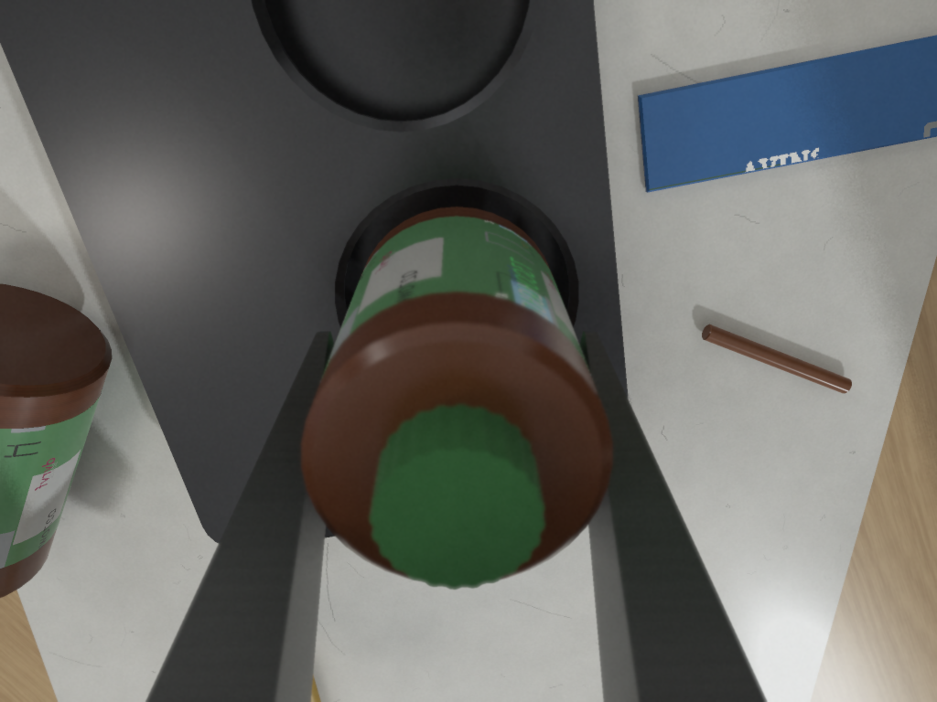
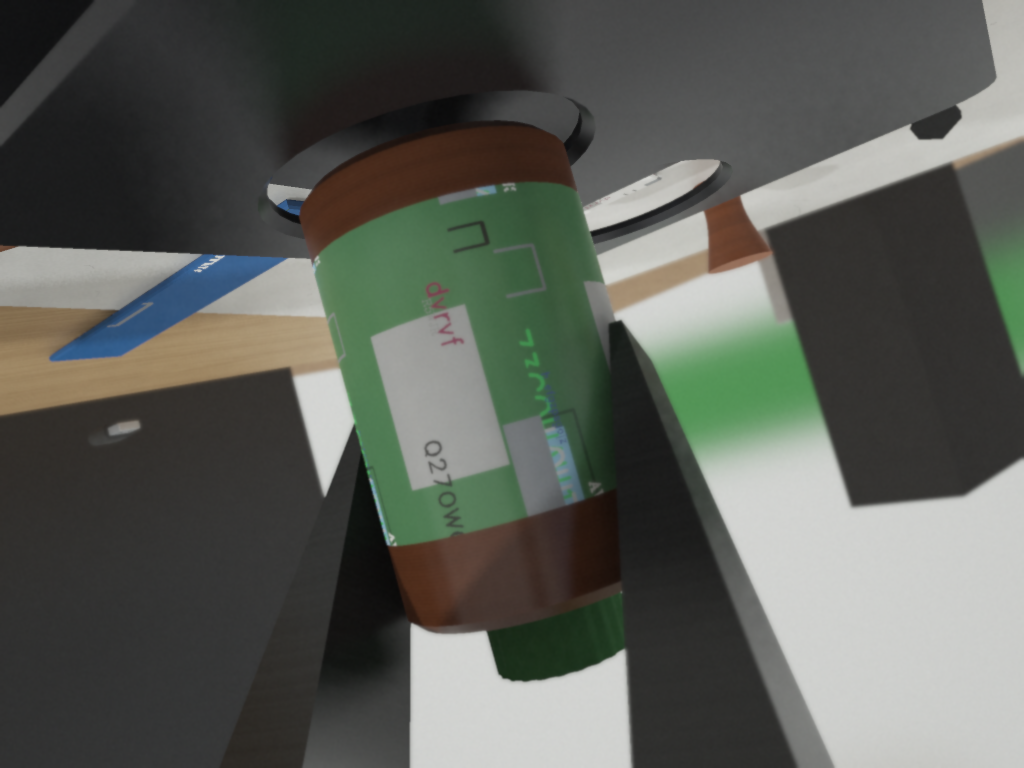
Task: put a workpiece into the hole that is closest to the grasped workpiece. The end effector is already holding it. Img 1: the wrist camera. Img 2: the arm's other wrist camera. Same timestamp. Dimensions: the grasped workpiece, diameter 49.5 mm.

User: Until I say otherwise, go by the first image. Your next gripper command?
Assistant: It's lined up and straight, so slide it straight in.
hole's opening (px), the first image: [457, 301]
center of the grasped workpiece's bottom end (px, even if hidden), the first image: [457, 301]
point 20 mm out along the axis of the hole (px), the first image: [457, 332]
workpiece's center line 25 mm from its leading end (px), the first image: [457, 341]
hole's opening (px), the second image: [431, 179]
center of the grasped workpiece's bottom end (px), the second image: [432, 180]
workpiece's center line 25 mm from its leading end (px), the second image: [469, 311]
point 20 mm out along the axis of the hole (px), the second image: [460, 283]
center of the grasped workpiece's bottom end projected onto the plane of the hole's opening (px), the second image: [431, 179]
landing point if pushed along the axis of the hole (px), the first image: [457, 301]
